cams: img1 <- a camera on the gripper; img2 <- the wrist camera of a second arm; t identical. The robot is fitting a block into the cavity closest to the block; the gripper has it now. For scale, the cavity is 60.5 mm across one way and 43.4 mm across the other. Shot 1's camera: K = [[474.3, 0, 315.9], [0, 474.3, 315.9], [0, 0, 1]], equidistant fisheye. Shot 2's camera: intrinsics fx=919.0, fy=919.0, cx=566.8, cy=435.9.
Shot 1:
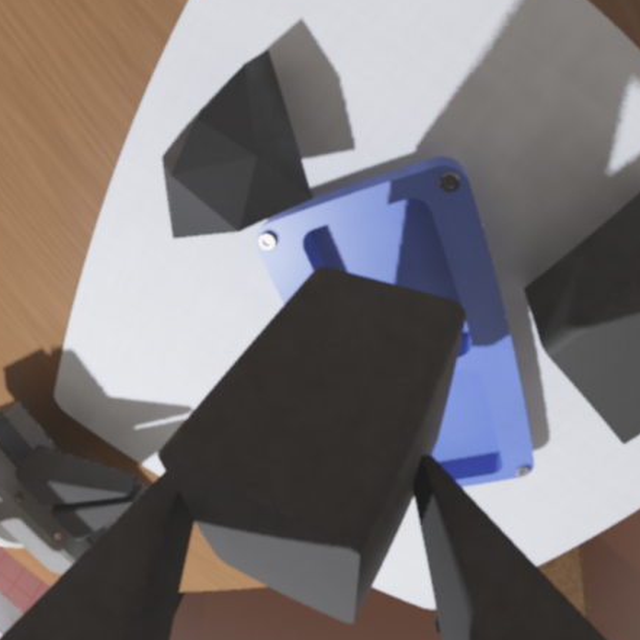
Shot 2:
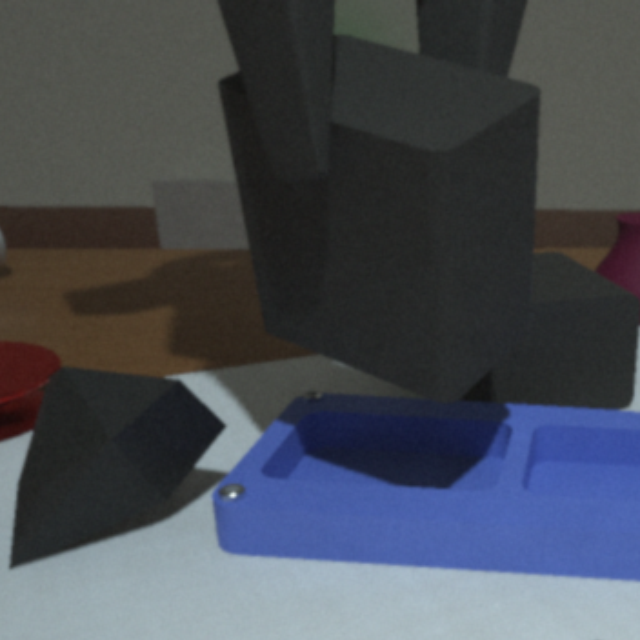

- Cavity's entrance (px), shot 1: [390, 296]
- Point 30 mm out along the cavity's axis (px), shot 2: [389, 341]
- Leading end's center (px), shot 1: [381, 365]
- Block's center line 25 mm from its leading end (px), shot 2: [393, 238]
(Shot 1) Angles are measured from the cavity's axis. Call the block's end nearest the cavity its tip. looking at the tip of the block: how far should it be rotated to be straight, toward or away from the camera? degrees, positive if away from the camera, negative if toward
+10°
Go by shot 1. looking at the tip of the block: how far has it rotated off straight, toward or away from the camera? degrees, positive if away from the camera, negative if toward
-10°
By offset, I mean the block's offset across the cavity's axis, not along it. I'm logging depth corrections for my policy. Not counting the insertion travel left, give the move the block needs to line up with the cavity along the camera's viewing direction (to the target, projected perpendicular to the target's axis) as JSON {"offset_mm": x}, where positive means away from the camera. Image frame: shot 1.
{"offset_mm": -2.6}
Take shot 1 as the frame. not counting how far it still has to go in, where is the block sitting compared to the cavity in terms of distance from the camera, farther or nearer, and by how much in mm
farther, 2.6 mm
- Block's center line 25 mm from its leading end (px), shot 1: [343, 433]
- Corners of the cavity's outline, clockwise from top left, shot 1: [296, 234], [424, 193], [475, 353], [362, 377]
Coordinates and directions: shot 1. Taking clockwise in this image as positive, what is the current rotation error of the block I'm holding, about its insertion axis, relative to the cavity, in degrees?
+24°
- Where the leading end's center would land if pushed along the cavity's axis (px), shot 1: [392, 303]
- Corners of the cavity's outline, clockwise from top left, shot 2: [308, 410], [514, 422], [495, 492], [253, 477]
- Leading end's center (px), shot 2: [399, 326]
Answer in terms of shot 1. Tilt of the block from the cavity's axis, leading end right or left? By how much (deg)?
14 degrees right
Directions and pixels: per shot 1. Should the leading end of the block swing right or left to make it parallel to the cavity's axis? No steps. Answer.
Left
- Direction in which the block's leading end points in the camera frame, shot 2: [-0.06, 0.75, 0.66]
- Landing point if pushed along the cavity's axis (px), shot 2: [404, 448]
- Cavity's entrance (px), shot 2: [394, 447]
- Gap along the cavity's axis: 34.4 mm
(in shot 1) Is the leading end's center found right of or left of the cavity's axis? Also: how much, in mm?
1.0 mm right
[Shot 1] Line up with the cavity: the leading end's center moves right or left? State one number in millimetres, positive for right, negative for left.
-1.0
